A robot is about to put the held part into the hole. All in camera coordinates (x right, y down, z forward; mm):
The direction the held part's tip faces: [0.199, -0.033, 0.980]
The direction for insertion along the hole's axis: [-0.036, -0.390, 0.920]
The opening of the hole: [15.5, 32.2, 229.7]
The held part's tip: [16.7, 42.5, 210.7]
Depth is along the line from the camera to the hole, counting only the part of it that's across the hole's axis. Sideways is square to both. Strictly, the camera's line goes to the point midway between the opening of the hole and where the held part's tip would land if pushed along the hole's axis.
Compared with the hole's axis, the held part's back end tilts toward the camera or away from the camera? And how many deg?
toward, 23°
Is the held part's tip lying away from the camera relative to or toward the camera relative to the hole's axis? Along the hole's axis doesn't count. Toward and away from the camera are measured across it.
away
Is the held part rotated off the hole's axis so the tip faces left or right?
right
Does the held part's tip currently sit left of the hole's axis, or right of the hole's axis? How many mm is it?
0 mm
